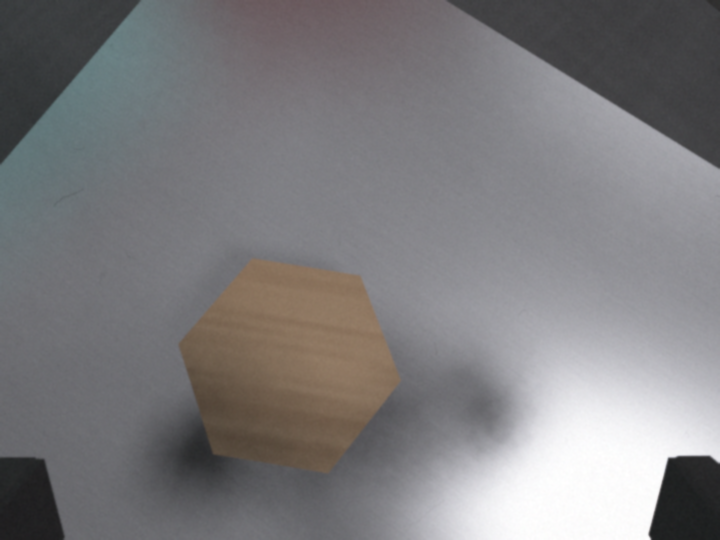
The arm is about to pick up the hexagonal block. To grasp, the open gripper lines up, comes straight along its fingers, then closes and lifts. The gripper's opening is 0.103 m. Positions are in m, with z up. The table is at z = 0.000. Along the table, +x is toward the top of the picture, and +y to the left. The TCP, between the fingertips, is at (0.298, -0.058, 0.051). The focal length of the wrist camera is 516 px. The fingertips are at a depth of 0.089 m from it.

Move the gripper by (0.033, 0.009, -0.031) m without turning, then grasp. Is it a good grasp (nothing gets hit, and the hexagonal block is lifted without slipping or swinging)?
Yes.
